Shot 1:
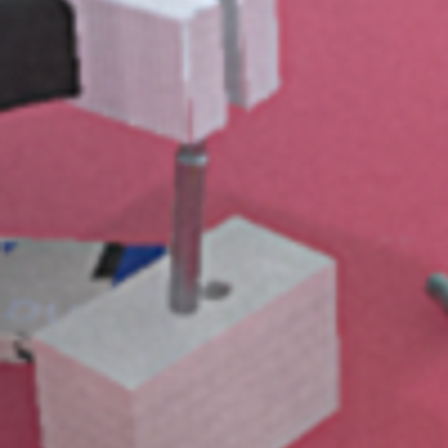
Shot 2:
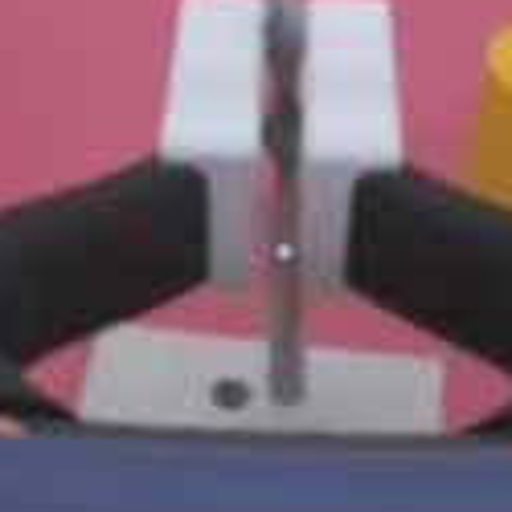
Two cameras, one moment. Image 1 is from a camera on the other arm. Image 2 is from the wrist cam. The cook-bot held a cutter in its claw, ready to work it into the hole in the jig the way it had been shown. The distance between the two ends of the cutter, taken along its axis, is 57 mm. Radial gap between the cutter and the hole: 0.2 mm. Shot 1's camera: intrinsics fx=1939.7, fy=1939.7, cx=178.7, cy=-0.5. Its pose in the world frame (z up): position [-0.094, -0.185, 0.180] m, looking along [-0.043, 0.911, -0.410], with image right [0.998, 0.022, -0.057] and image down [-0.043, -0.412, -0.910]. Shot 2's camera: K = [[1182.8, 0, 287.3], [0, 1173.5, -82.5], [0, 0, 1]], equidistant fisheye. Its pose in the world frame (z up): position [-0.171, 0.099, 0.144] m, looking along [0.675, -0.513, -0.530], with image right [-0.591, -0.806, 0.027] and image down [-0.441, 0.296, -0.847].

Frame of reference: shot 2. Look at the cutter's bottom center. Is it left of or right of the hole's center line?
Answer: right
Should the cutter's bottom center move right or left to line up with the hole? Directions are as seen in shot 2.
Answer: left
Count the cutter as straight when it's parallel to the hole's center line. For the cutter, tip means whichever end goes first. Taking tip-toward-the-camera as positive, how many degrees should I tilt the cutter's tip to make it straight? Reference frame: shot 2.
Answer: -6 degrees
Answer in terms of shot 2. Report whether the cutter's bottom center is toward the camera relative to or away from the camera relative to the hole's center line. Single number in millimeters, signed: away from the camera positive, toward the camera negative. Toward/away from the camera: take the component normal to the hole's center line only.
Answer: -0.5
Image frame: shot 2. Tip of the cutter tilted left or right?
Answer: Right
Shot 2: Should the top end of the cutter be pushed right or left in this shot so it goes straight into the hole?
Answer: Right.
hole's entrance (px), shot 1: (213, 290)
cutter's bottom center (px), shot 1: (182, 309)
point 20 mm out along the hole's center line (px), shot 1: (206, 169)
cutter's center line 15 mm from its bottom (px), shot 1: (188, 219)
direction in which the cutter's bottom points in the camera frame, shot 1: [-0.05, 0.90, 0.44]
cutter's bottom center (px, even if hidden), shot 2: (287, 395)
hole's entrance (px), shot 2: (230, 393)
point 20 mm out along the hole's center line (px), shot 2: (229, 287)
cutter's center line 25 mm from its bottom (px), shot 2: (285, 242)
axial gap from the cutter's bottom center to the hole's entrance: 0.3 mm
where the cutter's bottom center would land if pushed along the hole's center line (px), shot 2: (287, 397)
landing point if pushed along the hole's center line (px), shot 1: (183, 311)
